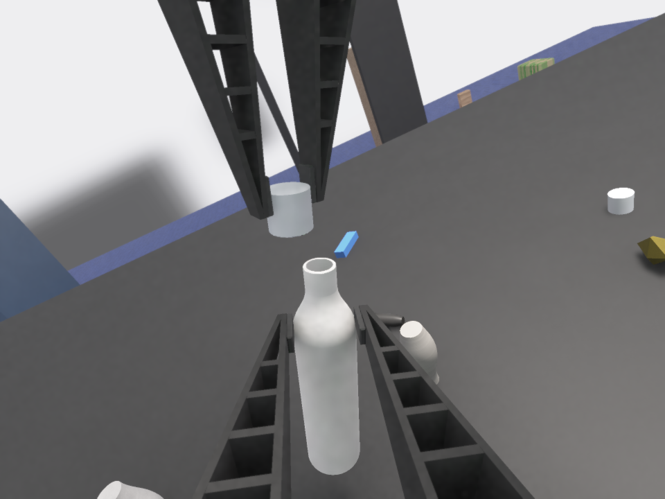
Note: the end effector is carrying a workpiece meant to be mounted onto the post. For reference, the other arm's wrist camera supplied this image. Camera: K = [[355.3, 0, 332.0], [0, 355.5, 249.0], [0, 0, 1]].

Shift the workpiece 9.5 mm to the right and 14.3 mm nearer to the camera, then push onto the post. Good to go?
Yes. It's already straight, so go ahead.
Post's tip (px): (319, 264)
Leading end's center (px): (291, 228)
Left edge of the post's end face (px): (302, 266)
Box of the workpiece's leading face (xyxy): [269, 220, 313, 237]
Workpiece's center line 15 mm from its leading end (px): (287, 192)
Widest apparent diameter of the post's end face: 33 px
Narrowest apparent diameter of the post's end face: 16 px
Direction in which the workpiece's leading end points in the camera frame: [0.05, 0.90, 0.43]
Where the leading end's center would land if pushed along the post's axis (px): (293, 251)
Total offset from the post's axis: 17.2 mm
